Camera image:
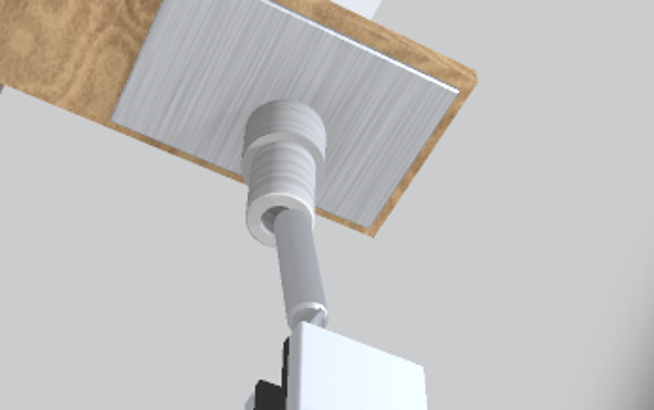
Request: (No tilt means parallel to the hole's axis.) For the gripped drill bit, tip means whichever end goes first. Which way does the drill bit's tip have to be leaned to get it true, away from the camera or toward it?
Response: Toward

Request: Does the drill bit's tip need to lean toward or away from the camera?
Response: It needs to lean toward the camera.

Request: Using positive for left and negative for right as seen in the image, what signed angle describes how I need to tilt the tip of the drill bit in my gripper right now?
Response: -6°

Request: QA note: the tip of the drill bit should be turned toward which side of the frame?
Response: Right

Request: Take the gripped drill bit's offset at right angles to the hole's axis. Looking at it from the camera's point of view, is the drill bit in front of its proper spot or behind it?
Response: front

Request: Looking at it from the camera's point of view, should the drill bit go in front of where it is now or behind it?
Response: behind

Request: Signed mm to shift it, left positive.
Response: 2.2 mm

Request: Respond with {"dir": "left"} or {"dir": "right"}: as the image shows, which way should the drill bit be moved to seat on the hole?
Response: {"dir": "left"}
